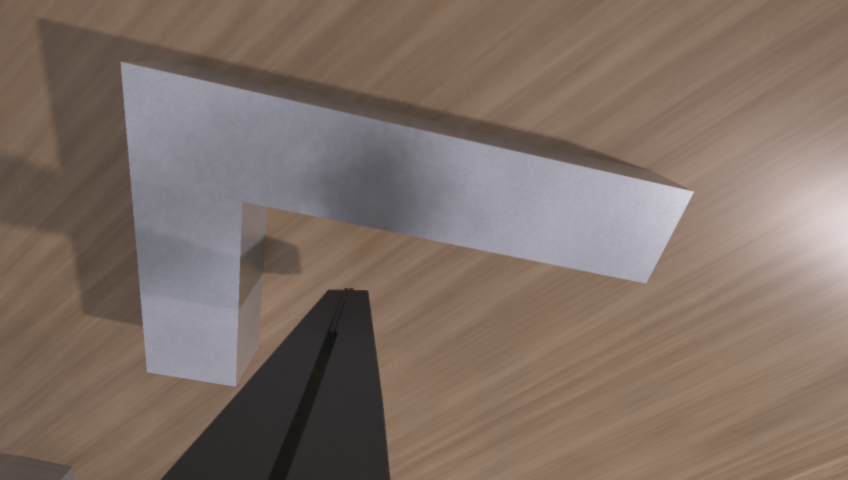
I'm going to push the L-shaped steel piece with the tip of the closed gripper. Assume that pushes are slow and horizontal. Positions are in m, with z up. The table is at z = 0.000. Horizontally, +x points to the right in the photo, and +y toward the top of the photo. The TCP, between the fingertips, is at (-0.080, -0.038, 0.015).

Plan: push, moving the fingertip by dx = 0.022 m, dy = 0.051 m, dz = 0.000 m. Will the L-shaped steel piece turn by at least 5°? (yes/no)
yes

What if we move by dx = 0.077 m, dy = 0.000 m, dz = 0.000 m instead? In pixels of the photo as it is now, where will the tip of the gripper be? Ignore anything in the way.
(595, 302)

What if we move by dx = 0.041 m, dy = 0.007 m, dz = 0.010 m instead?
(485, 302)
